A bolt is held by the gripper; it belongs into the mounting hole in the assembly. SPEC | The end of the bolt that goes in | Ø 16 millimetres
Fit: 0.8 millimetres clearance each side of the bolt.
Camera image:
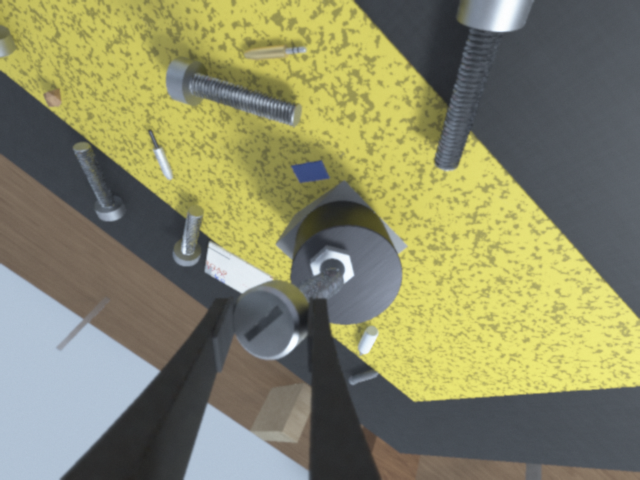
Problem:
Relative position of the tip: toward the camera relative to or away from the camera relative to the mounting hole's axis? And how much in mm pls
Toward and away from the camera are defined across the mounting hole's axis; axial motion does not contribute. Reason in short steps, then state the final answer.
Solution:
Tip at (333, 279), mounting hole at (332, 270)
Gap along the axis ≈ 11.6 mm
Pushed straight in, it lands at (332, 271)
Its miss has a component of 1.4 px away from the camera
Scale that way ≈ 1.34 px/mm
Offset = 1.4 / 1.34 = 1.0 mm
Answer: 1.0 mm away
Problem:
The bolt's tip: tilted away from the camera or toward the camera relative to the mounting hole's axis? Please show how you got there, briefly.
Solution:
Tip at (333, 279)
50 mm back along its center line: (304, 298)
If it were straight, that would be at (336, 326)
The difference has a component of 25.2 px toward the camera
At about 1.66 px/mm, that's 25.2 / 1.66 = 15.2 mm
Its tail end leans asin(15.2 / 50) = 18° that way, so its tip points away from the camera
Answer: away
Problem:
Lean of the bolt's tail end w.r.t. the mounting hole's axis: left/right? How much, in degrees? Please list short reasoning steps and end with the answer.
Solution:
Tip at (333, 279)
50 mm back along its center line: (304, 298)
If it were straight, that would be at (336, 326)
The difference has a component of 30.1 px left
At about 1.95 px/mm, that's 30.1 / 1.95 = 15.4 mm
Its tail end leans asin(15.4 / 50) = 18° that way, so its tip points right
Answer: 18 deg left
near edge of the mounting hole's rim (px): (331, 258)
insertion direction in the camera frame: [0.00, -0.38, 0.92]
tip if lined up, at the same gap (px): (332, 278)
